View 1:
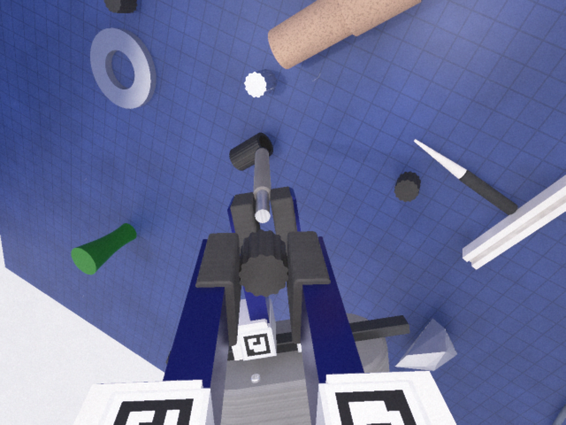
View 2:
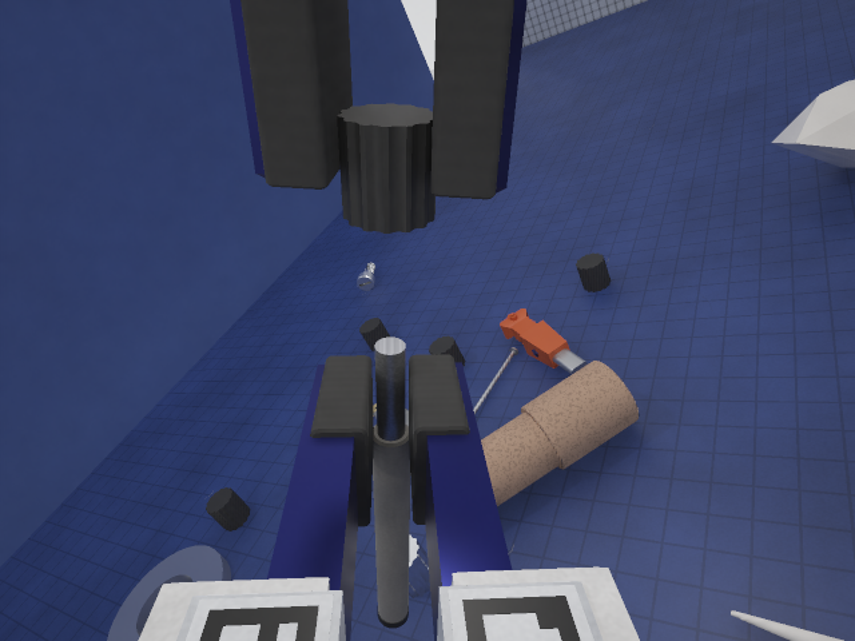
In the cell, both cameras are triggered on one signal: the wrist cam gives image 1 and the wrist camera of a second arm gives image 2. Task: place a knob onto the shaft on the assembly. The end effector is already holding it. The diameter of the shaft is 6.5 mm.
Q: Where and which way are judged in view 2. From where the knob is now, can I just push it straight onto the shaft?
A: Yes. It's lined up and straight, so push it straight on.
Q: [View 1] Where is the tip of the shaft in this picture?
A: (262, 216)
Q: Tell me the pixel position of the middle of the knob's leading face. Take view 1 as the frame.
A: (263, 249)
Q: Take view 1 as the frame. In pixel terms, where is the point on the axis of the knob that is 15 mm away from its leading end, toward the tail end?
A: (263, 272)
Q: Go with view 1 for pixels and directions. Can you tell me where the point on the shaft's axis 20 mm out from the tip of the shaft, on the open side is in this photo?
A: (262, 238)
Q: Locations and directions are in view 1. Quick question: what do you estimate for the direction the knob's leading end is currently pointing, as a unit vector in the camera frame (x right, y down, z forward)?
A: [-0.05, -0.43, 0.90]
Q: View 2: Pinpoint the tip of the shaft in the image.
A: (390, 345)
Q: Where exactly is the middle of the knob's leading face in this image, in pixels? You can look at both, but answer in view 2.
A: (389, 215)
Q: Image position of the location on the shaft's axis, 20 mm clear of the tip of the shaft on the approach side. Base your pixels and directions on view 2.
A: (389, 259)
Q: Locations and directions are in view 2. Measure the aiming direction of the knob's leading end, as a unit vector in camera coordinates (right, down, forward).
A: [-0.03, 0.83, 0.55]
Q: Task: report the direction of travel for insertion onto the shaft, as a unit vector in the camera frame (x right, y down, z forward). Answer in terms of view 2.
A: [-0.03, 0.83, 0.55]
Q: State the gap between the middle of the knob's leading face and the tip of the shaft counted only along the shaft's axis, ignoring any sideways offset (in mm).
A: 28.9 mm
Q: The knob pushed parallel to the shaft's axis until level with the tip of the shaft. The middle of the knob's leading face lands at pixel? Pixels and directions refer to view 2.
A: (390, 345)
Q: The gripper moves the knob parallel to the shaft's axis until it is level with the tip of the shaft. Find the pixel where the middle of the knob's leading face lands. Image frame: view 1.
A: (263, 216)
